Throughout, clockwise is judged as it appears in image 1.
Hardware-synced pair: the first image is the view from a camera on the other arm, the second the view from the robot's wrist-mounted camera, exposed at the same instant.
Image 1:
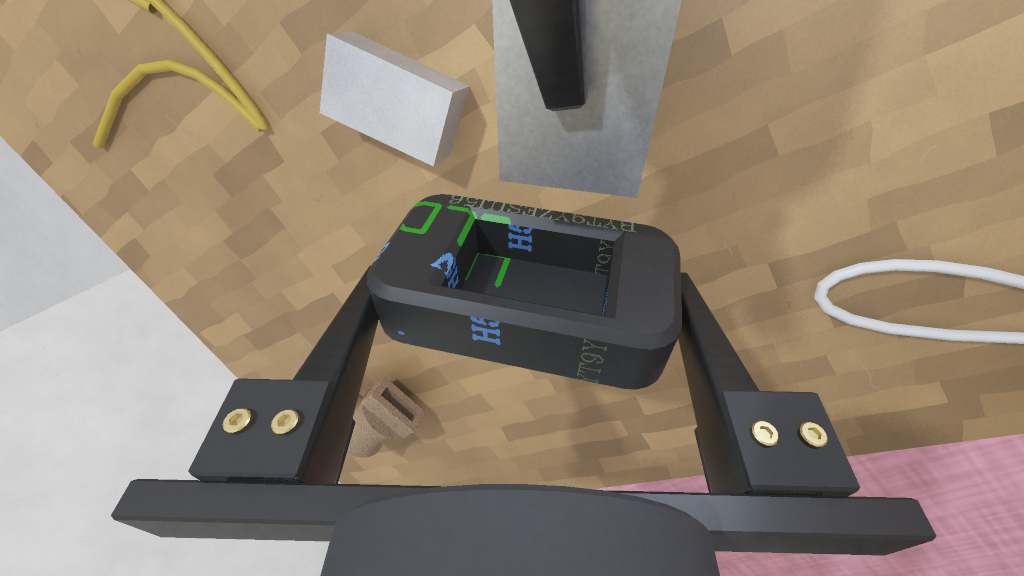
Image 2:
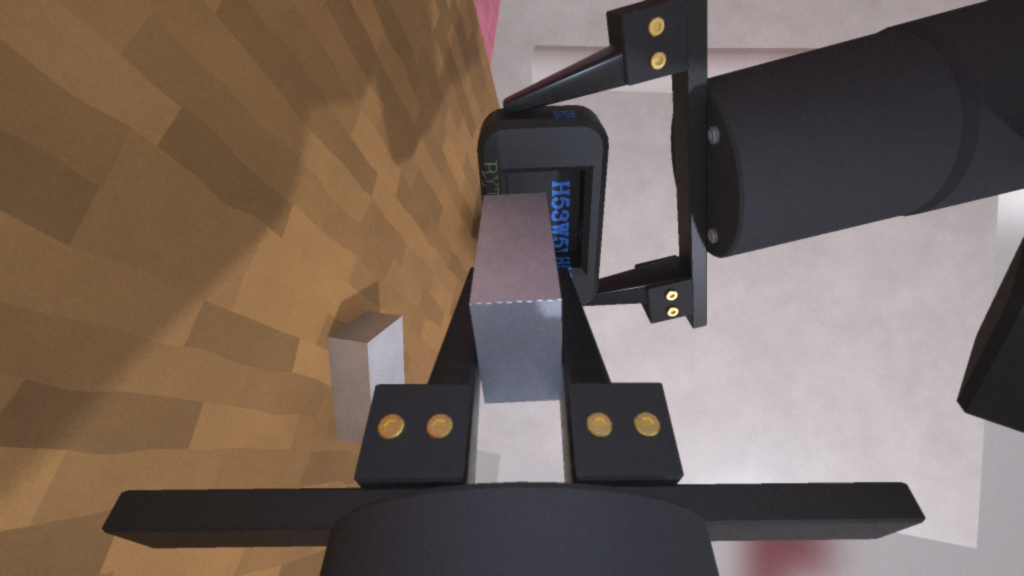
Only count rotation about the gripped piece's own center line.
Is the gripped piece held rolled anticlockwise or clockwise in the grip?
anticlockwise
